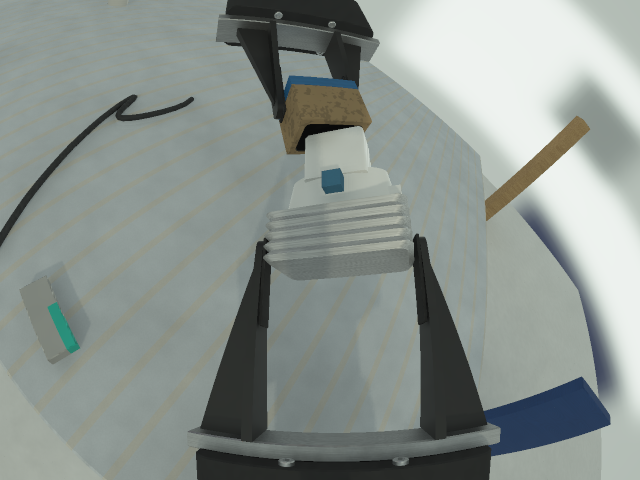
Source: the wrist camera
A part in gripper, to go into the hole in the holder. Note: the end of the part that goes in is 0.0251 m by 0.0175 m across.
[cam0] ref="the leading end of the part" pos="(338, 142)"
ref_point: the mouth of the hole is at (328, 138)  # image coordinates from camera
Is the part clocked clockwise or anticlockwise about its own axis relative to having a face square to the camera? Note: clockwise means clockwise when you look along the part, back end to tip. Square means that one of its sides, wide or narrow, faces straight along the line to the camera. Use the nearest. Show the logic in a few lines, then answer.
Across its tip, its midline runs from (312, 147) to (364, 138)
Square to the camera, that would run from (311, 143) to (364, 141)
So it's rolled about 13° anticlockwise
So: Anticlockwise
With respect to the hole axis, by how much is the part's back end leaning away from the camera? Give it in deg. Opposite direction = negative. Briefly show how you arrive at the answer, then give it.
If it were straight, the part would be seen about 58° from end-on
It's seen about 49° from end-on
Its back end leans 58 - 49 = 9° nearer to the camera, so its tip points further from the camera
So: -9
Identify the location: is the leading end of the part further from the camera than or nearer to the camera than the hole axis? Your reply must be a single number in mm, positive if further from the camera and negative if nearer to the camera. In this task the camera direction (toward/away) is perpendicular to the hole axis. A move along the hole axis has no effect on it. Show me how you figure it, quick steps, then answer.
Tip at (338, 142), hole at (328, 138)
Gap along the axis ≈ 3.8 mm
Pushed straight in, it lands at (335, 135)
Its miss has a component of 0.2 px nearer to the camera
Scale that way ≈ 1.21 px/mm
Offset = 0.2 / 1.21 = 0.2 mm
So: -0.2
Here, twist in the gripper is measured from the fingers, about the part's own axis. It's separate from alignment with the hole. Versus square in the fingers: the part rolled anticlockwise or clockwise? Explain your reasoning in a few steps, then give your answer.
Across its tip, its midline runs from (312, 147) to (364, 138)
Square in the fingers, that would run from (311, 143) to (364, 141)
So it's rolled about 13° anticlockwise
So: Anticlockwise
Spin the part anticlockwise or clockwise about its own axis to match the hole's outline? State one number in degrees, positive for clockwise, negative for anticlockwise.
35
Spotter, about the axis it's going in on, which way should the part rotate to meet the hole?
Clockwise
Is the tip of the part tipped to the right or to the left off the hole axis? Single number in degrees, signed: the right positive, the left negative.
12
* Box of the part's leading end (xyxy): [306, 125, 367, 158]
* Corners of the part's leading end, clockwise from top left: (306, 136), (360, 125), (367, 149), (318, 158)
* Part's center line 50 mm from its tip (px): (341, 248)
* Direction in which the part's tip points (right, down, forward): [0.00, -0.93, 0.38]
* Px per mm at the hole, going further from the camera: 1.2
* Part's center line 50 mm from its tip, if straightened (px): (371, 249)
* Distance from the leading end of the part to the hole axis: 3.3 mm
